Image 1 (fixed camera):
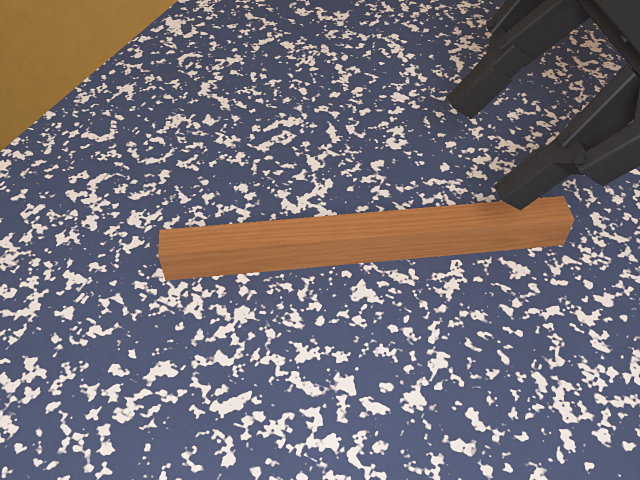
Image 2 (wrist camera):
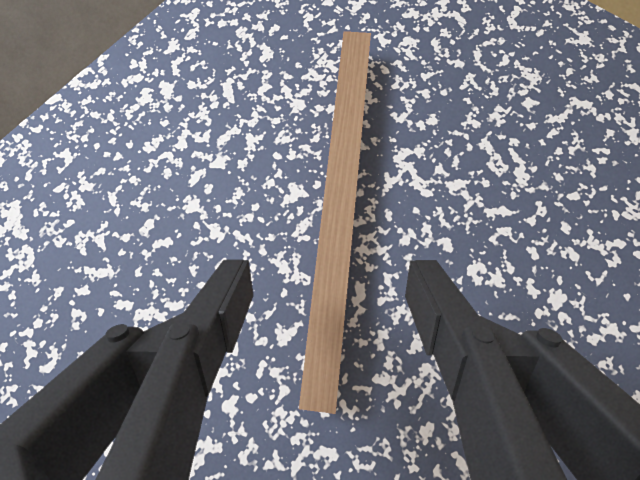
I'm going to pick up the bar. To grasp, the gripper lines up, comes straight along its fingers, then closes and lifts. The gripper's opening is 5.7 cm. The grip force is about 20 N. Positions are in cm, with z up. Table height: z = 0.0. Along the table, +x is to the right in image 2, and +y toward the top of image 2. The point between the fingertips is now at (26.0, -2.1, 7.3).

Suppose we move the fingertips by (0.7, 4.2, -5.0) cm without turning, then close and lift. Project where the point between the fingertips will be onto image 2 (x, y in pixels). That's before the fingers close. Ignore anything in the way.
(340, 212)

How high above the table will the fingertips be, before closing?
2.2 cm

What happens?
It's held firmly, and lifts cleanly.
